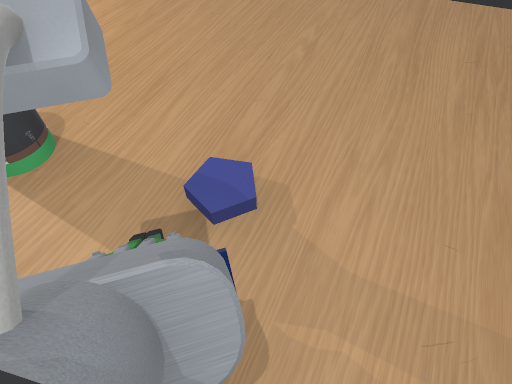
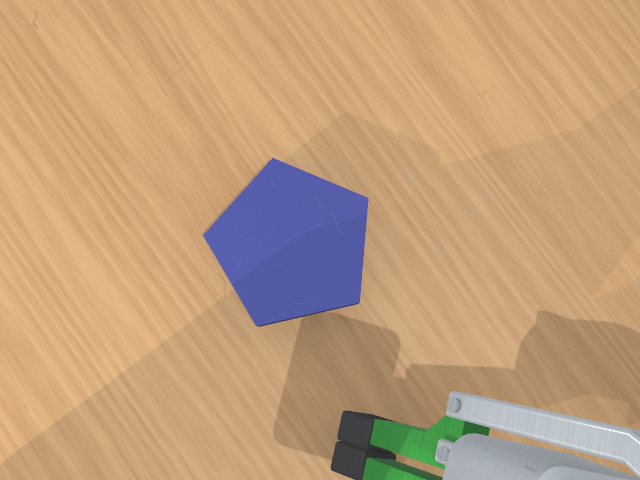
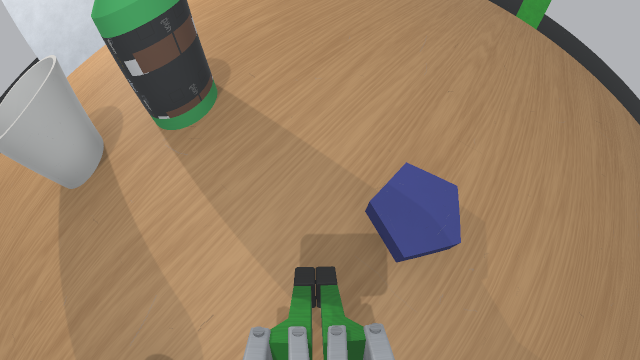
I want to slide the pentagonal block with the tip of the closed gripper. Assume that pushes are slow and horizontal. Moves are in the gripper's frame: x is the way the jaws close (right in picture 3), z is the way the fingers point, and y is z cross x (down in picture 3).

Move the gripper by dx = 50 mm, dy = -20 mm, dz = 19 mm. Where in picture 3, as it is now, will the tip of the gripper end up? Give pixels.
(398, 225)

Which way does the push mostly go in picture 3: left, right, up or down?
right

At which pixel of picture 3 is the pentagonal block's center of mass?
(417, 213)

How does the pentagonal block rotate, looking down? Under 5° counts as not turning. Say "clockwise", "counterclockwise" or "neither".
neither

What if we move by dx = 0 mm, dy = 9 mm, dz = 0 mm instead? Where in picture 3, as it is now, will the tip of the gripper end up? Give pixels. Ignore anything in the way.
(315, 291)
